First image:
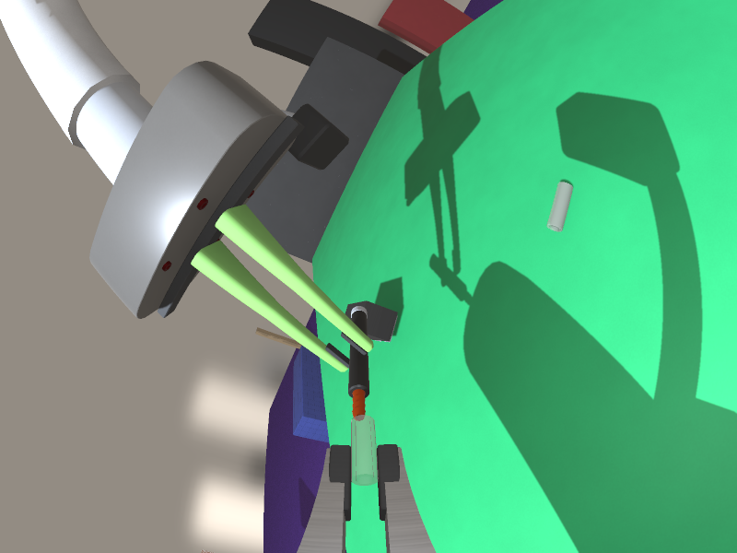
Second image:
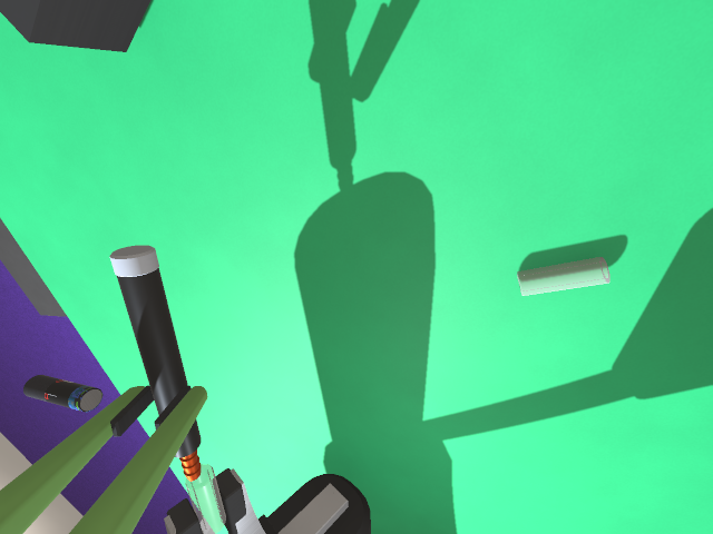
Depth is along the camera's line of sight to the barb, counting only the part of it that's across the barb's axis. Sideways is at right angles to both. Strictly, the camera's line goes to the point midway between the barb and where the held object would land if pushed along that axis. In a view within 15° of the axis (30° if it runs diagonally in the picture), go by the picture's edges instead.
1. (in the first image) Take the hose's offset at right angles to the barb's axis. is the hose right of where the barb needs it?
yes
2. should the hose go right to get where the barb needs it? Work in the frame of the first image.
no
